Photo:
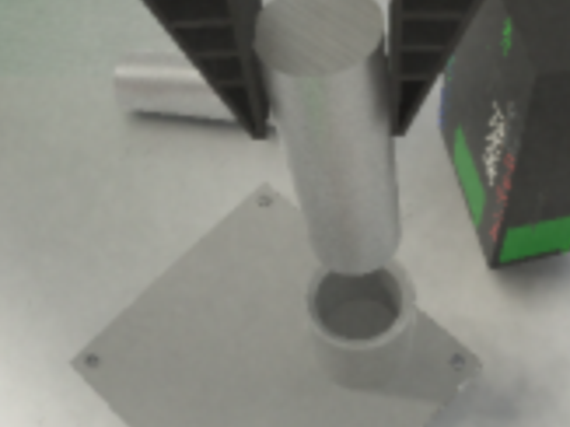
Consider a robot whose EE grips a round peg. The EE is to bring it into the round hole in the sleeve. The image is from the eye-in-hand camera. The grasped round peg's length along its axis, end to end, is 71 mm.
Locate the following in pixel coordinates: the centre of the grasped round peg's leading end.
(355, 233)
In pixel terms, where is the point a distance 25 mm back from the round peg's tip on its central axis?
(344, 175)
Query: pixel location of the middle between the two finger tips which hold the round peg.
(329, 100)
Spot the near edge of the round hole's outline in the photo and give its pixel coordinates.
(361, 337)
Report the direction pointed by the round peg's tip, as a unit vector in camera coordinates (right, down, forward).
[0.02, 0.38, 0.93]
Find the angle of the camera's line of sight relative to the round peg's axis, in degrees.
29
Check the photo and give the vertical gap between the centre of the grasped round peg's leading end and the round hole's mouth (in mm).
22.5
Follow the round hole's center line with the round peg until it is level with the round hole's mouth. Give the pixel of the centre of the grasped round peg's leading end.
(358, 275)
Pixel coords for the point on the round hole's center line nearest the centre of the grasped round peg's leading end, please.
(355, 255)
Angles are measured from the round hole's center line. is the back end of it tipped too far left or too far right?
left
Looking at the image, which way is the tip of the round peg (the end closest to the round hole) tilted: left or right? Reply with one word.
right
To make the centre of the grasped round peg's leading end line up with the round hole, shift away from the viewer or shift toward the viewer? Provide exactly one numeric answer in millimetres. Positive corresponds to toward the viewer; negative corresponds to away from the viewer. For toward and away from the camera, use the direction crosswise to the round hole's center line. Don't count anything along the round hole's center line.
+5.9
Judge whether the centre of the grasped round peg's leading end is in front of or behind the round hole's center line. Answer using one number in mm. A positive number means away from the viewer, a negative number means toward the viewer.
+5.9
